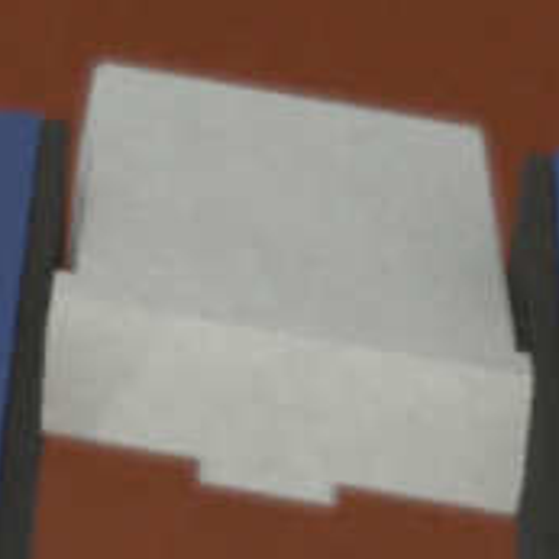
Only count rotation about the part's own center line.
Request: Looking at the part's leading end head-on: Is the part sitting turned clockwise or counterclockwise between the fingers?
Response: counterclockwise
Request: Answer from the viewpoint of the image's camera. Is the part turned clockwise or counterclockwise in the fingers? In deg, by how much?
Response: clockwise, 7°
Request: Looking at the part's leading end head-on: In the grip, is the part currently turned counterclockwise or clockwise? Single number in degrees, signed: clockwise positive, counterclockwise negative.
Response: -7
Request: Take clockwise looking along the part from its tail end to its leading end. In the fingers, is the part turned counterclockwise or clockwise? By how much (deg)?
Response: clockwise, 7°
